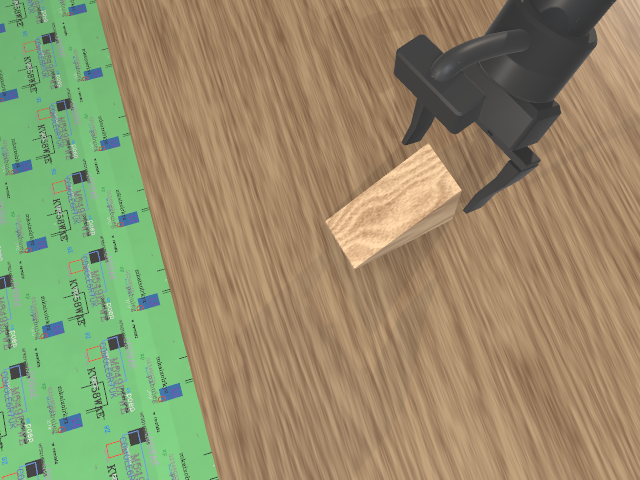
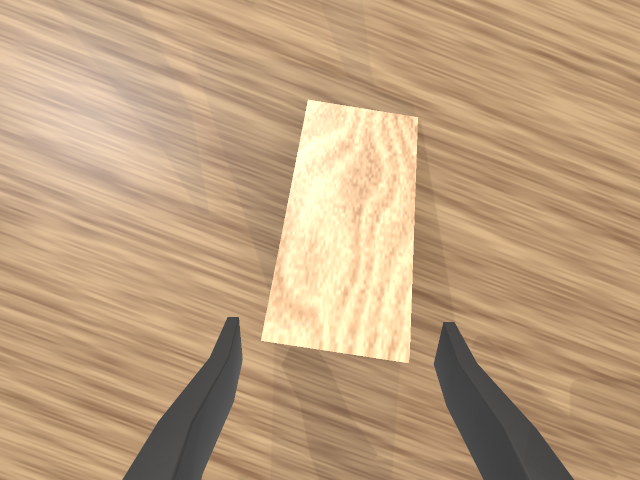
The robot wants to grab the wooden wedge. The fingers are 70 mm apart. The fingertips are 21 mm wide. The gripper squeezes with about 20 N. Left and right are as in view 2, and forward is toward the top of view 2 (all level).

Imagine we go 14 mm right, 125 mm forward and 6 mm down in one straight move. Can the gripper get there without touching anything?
Yes.
